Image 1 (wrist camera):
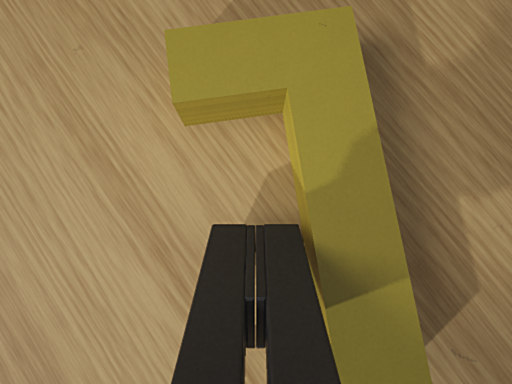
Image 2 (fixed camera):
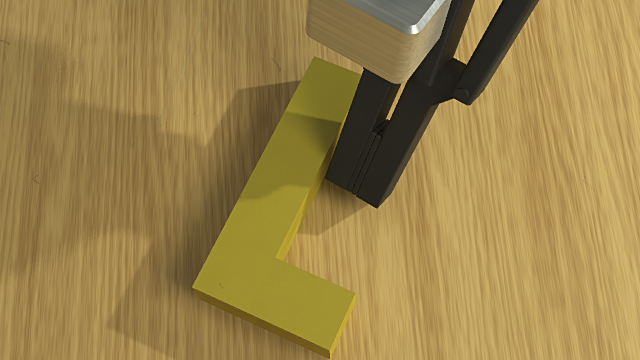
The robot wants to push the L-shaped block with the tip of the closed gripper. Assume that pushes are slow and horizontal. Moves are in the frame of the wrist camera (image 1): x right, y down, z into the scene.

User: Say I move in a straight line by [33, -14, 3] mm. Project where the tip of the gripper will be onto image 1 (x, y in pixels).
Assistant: [368, 197]

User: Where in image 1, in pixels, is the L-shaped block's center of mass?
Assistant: [311, 163]

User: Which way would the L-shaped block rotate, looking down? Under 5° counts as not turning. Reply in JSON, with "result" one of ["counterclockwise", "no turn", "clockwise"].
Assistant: {"result": "counterclockwise"}
